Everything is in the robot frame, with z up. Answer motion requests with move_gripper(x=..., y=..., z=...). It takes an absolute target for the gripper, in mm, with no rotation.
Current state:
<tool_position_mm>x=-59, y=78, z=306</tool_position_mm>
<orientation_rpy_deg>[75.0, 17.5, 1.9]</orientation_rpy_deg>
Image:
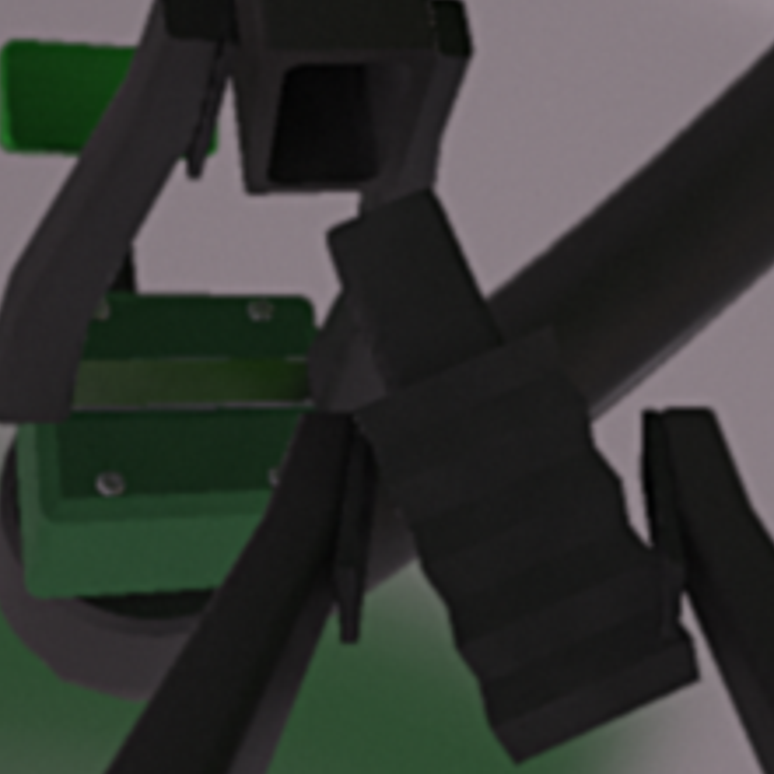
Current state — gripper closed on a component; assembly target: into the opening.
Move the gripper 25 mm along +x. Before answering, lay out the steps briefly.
Now at x=-59, y=78, z=306
Move by x=25, y=0, z=0
x: -59 + 25 = -34
y: 78 + 0 = 78
z: 306 + 0 = 306
Answer: move_gripper(x=-34, y=78, z=306)
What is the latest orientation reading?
[75.0, 17.5, 1.9]
